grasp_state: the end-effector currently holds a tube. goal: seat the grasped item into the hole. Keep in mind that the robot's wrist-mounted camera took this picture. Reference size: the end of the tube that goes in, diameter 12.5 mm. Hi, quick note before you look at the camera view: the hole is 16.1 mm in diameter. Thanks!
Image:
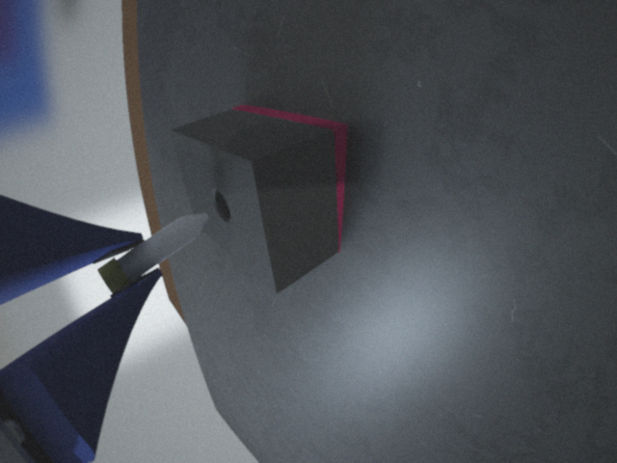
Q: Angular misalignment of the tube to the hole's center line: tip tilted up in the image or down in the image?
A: up
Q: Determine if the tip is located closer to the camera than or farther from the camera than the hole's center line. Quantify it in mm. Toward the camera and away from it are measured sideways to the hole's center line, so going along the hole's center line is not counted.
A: 0 mm
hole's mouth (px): (220, 205)
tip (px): (206, 215)
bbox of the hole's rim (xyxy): [212, 191, 229, 220]
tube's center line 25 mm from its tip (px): (164, 243)
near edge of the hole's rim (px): (225, 203)
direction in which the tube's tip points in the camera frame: [0.68, -0.53, 0.51]
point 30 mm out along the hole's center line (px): (168, 232)
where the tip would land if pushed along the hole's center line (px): (222, 208)
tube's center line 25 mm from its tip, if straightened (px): (162, 238)
